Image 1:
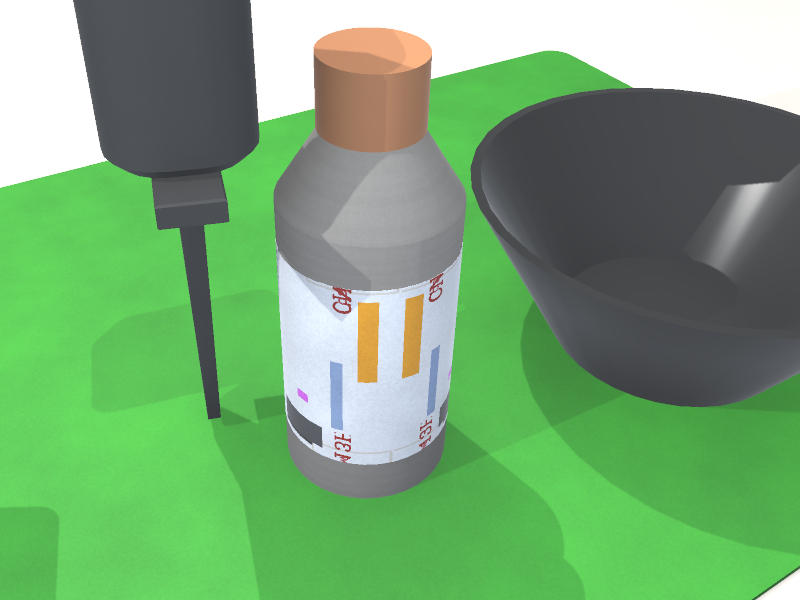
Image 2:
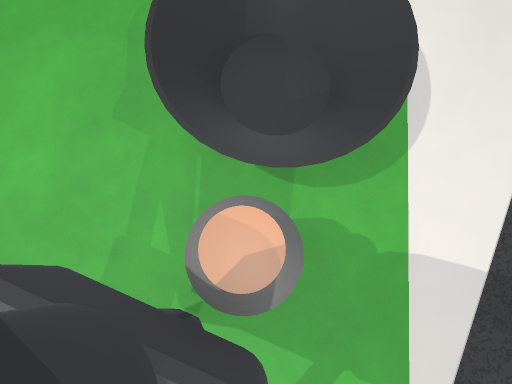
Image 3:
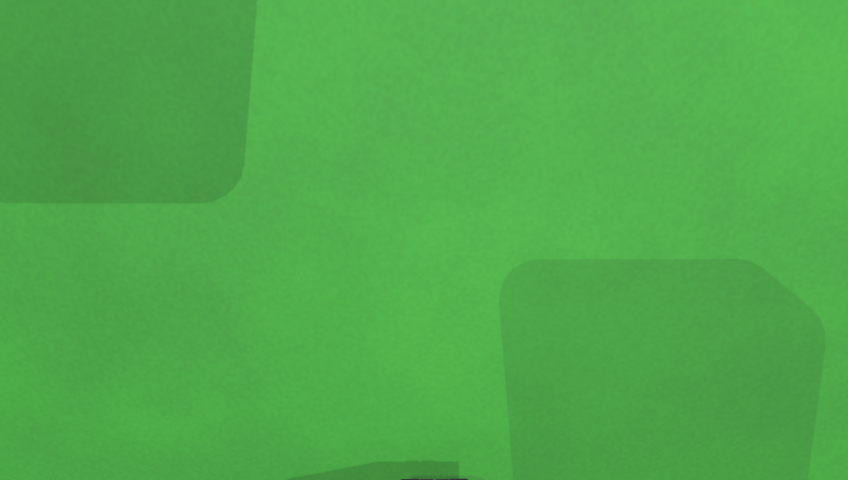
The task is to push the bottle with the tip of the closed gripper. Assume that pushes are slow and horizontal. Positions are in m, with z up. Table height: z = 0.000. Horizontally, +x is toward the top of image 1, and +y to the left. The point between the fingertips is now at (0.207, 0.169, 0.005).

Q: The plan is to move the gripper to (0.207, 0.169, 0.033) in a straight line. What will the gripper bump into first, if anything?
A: Nothing
